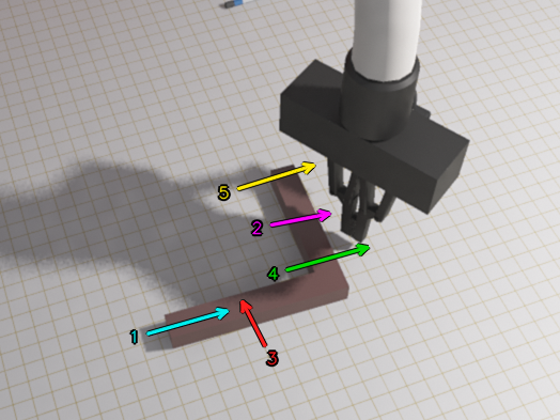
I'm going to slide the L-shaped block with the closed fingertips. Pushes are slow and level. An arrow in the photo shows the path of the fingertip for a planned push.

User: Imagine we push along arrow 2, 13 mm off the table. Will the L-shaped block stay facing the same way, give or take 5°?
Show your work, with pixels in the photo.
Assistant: The push goes from (271, 224) to (328, 213).
In the photo, it goes mostly right.
The center of mass is at (278, 269).
The push's line passes above the center of mass.
Pushing right, above the center of mass, turns it clockwise.
Answer: No.
